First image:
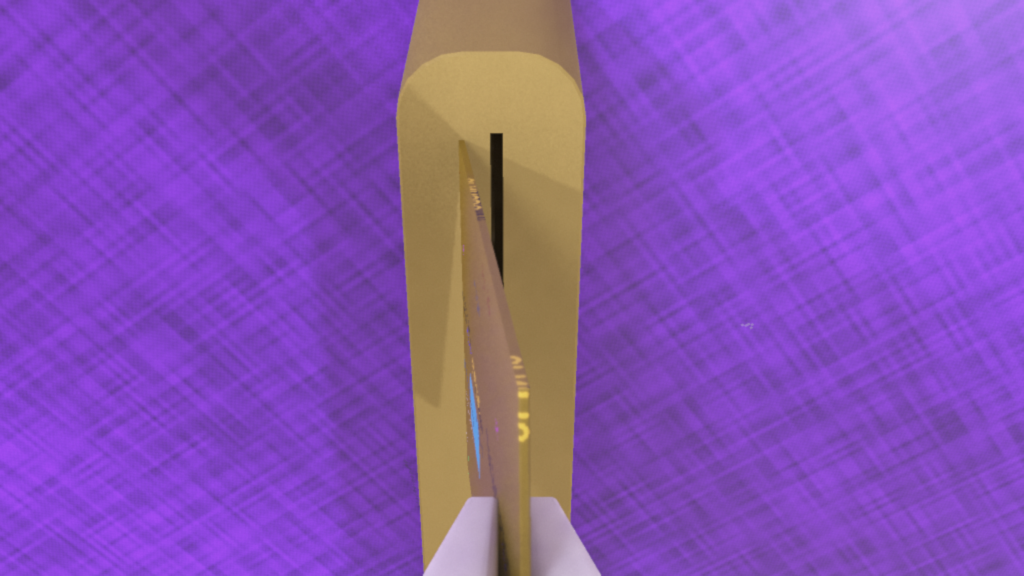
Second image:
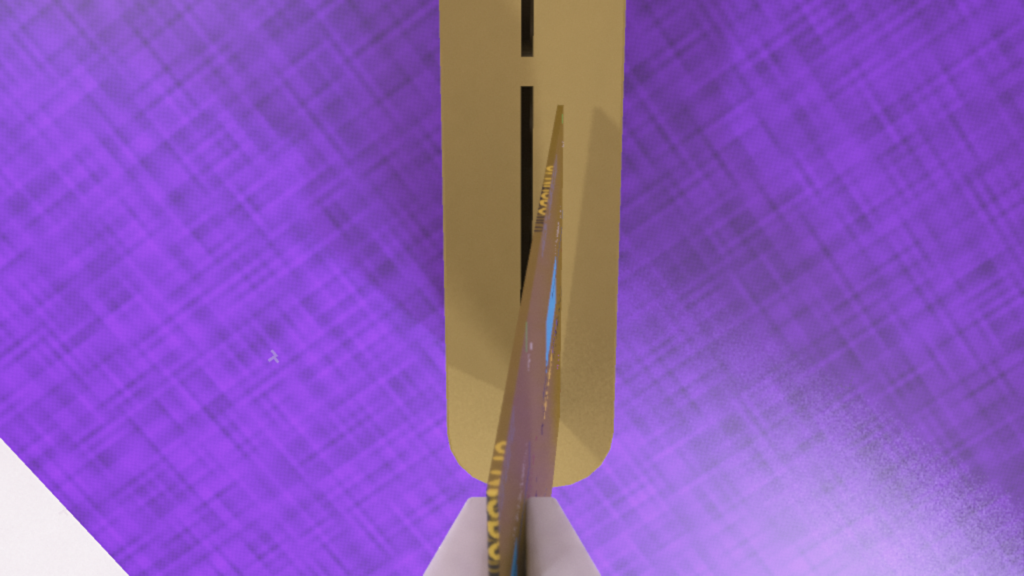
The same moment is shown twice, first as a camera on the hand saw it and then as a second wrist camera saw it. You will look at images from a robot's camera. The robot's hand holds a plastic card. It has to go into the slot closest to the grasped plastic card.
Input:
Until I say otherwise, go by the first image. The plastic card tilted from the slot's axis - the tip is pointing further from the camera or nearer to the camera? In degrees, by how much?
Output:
further, 12.8°
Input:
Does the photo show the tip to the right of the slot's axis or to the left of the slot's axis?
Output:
left
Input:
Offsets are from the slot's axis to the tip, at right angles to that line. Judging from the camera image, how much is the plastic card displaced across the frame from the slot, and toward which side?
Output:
4.9 mm toward the left
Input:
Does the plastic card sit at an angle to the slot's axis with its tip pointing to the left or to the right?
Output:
left
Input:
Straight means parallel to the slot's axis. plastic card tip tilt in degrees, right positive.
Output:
-5.0
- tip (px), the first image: (465, 309)
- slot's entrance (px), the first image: (497, 289)
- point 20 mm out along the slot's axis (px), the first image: (496, 363)
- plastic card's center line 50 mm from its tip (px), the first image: (491, 467)
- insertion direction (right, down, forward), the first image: [0.00, -0.54, 0.84]
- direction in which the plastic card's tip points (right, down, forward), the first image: [-0.10, -0.35, 0.93]
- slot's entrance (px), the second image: (526, 260)
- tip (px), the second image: (558, 271)
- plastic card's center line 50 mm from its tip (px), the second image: (531, 475)
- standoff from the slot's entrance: 6.0 mm
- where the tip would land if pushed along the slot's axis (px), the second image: (557, 261)
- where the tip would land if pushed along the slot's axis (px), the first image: (467, 288)
